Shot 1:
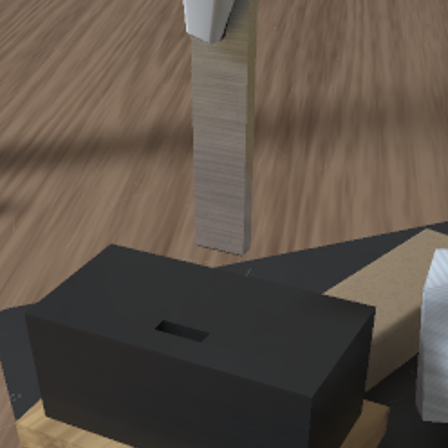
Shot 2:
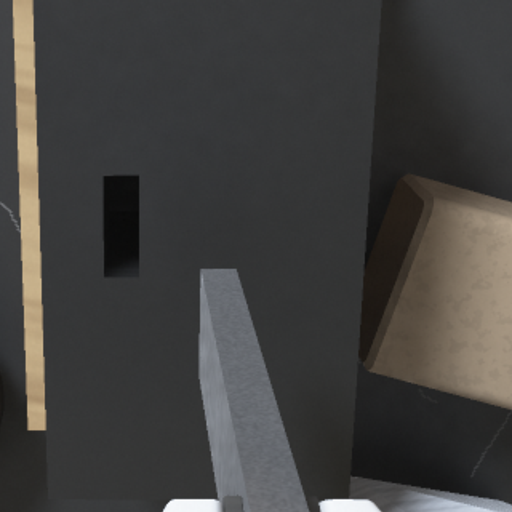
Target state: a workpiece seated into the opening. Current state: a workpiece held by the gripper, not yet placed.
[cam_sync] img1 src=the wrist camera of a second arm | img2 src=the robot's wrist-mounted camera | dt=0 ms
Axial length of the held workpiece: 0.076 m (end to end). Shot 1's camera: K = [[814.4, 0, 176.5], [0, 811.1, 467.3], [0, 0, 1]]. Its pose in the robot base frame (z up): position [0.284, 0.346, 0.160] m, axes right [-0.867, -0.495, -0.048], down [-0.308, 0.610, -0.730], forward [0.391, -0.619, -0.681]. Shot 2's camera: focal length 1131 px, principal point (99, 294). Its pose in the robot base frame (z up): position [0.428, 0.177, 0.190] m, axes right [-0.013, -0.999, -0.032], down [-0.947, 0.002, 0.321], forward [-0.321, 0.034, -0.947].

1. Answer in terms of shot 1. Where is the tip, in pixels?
(222, 248)

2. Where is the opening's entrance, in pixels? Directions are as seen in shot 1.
(181, 331)

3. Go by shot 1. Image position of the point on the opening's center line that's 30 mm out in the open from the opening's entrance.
(176, 233)

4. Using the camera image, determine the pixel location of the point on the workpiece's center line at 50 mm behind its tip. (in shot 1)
(223, 50)

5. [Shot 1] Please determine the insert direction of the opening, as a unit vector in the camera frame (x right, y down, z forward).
[0.05, 0.73, 0.68]

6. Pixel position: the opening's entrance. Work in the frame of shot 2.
(121, 227)

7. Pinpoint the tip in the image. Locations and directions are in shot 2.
(216, 320)

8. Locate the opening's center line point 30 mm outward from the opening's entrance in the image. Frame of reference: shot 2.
(118, 293)

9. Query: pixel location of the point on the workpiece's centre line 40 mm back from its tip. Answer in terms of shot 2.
(248, 467)

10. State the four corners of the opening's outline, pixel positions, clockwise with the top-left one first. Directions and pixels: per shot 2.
(102, 175), (139, 175), (139, 277), (104, 277)

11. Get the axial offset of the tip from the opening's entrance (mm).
21.0 mm

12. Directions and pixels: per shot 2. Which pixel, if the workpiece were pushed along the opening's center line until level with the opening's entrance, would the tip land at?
(207, 271)

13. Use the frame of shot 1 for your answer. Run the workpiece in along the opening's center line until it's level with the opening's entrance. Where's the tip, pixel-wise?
(223, 315)

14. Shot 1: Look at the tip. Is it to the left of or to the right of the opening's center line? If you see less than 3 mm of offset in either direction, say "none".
right

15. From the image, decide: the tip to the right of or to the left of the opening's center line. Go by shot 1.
right

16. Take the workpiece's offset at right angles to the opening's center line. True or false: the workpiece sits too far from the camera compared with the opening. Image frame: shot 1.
True

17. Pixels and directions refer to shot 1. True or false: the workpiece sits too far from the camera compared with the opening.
True

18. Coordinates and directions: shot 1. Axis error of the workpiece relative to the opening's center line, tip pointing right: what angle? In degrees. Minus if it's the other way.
-1

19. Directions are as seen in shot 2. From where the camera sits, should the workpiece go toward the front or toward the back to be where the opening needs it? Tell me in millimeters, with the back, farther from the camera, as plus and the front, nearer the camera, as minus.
-7.7 mm

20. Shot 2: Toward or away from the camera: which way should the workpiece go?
Toward the camera
